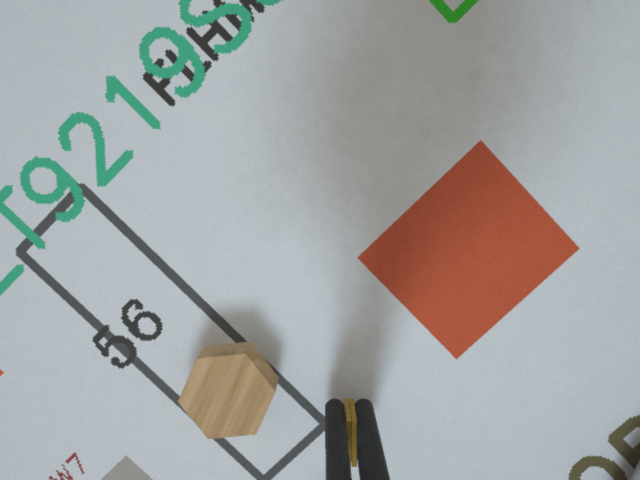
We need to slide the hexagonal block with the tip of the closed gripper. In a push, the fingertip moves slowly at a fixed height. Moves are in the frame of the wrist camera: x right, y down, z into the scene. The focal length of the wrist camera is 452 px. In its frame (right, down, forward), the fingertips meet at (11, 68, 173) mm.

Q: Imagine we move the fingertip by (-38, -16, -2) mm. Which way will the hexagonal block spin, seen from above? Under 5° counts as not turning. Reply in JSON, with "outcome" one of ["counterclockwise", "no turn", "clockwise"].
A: {"outcome": "counterclockwise"}
